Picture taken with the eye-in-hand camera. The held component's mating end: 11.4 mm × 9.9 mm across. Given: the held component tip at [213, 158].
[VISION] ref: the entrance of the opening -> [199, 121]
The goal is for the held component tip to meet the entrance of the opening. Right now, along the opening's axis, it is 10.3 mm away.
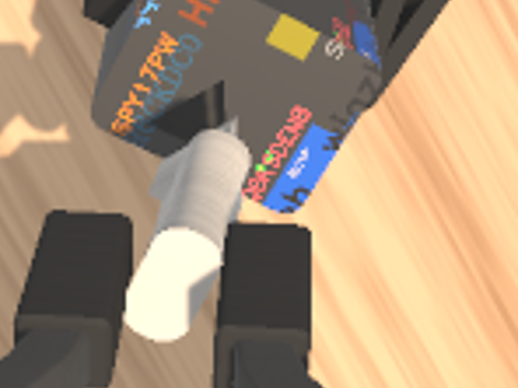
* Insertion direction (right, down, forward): [-0.05, -0.55, 0.83]
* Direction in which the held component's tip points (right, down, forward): [0.08, -0.50, 0.86]
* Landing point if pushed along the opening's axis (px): [215, 121]

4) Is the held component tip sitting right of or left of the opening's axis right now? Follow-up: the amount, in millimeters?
Right, 2.1 mm

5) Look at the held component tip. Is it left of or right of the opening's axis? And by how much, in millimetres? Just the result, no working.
Right, 2.1 mm

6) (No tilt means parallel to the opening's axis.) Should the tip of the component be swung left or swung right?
It should be swung left.

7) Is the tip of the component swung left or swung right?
It's swung right.

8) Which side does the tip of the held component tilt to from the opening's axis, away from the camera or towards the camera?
Away

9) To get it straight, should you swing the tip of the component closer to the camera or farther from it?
closer
